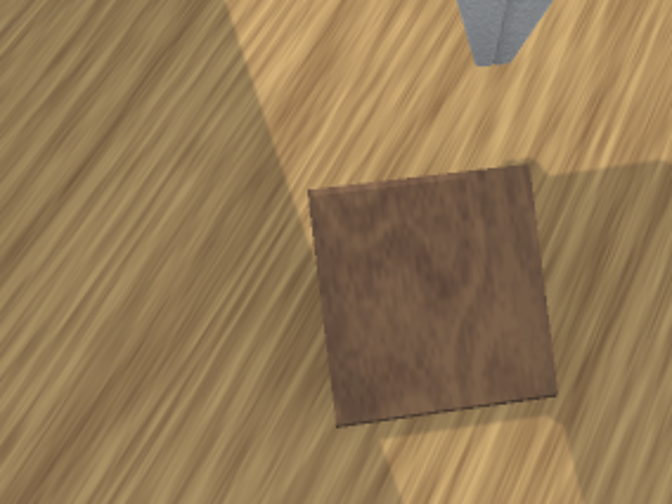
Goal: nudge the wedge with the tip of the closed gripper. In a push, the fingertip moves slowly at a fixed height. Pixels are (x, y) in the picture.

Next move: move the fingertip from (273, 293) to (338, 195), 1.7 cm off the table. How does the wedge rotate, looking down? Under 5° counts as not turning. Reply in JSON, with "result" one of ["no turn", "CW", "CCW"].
{"result": "CW"}
